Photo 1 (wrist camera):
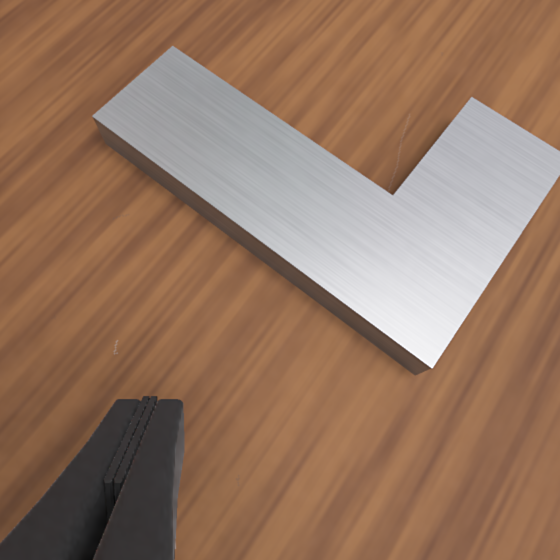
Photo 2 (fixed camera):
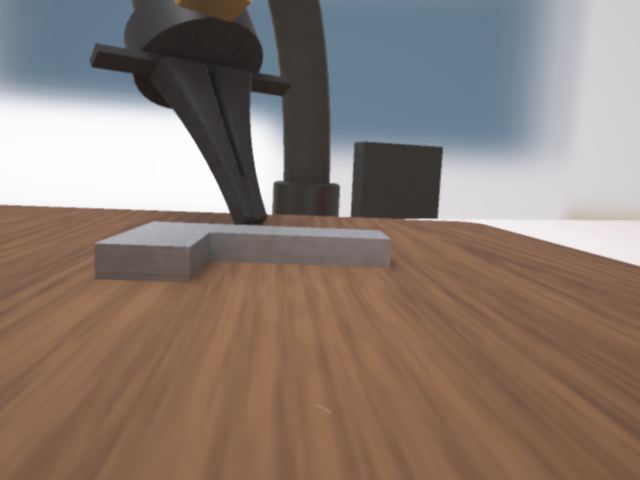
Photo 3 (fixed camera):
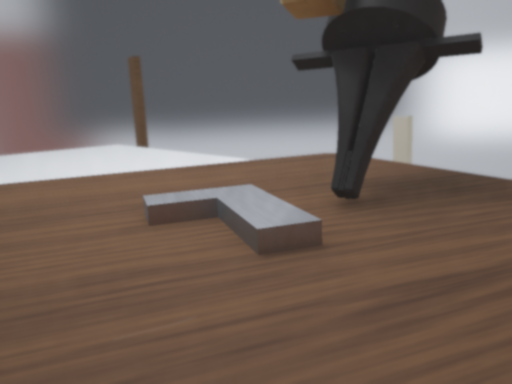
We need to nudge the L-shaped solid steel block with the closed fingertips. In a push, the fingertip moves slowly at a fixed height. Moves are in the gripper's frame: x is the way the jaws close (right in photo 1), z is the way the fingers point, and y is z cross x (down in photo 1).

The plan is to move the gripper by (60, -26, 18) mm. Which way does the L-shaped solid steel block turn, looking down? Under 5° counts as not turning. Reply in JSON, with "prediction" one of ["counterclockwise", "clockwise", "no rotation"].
{"prediction": "counterclockwise"}
